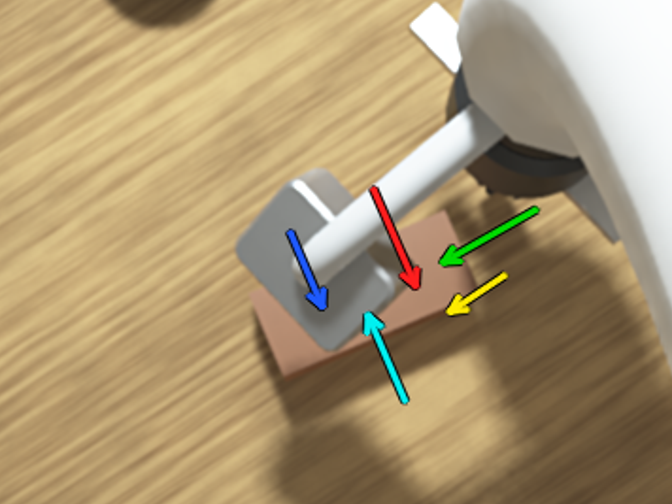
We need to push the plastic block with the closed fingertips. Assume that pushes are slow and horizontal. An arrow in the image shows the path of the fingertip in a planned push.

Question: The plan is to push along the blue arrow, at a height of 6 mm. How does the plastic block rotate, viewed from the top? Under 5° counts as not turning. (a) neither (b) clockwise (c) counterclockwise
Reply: c
